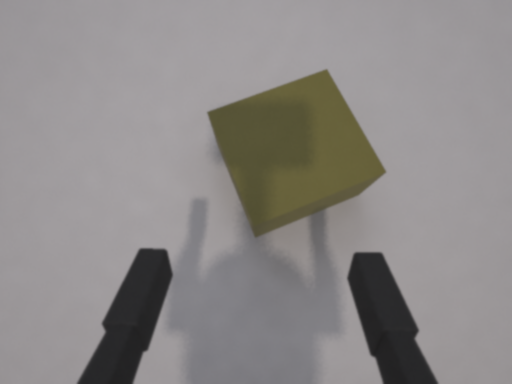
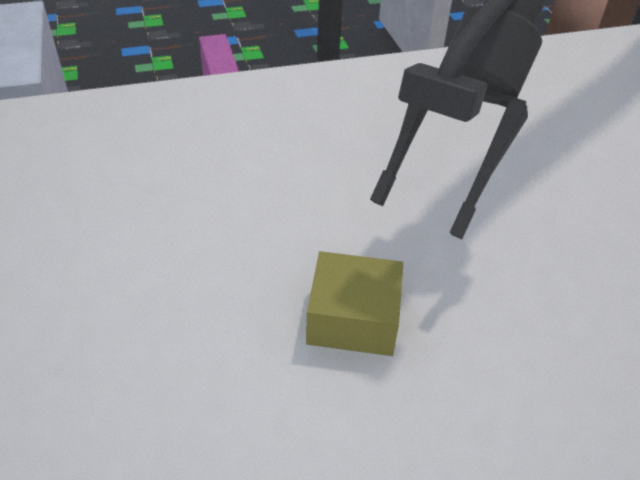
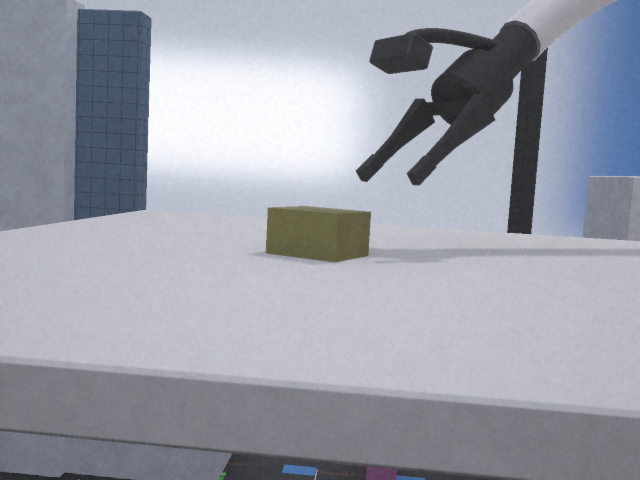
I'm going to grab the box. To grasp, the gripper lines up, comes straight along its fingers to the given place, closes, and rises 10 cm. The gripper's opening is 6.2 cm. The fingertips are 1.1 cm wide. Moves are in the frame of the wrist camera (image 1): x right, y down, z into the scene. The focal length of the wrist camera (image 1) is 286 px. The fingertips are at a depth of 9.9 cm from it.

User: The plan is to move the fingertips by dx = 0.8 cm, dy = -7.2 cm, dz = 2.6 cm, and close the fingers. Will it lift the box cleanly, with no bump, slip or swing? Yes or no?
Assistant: No

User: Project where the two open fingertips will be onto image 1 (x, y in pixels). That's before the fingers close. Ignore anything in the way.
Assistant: (207, 82) and (349, 83)
